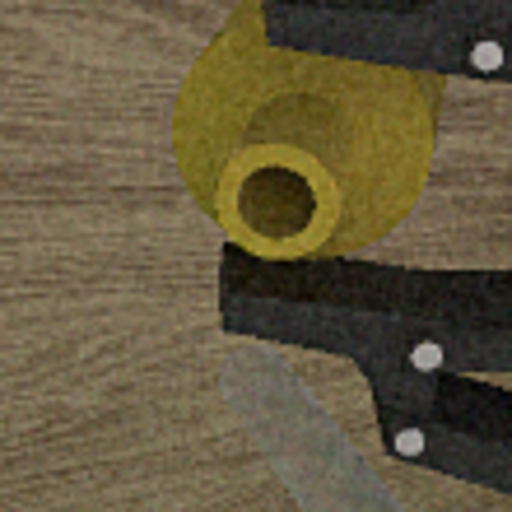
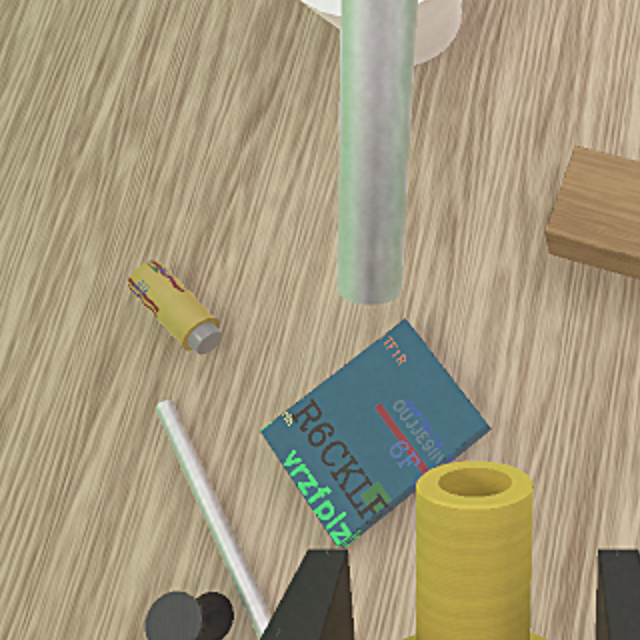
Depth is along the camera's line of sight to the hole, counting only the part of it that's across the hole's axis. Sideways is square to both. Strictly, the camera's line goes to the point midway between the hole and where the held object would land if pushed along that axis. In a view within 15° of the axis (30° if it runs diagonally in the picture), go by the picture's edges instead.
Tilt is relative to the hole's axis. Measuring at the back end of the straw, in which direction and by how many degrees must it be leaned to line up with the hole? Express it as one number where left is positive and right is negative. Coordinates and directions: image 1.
+18°
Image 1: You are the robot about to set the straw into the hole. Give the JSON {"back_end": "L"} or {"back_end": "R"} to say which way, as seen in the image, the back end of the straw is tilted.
{"back_end": "R"}
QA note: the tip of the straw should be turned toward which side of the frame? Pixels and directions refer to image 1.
Right
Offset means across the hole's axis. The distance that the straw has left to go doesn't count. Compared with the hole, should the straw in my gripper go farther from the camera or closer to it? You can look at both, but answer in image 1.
It should go closer to the camera.
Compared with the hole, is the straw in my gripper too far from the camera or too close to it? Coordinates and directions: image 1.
It's too far from the camera.
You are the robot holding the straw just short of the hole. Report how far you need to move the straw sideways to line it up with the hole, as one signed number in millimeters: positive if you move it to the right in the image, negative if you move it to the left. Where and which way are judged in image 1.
-5.7 mm
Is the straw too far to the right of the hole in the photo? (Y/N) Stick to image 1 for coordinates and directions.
Y
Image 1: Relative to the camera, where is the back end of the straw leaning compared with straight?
Toward the camera
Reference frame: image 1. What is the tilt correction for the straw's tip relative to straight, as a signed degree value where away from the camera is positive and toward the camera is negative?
-10°
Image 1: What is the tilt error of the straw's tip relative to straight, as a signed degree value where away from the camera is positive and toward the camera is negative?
+10°
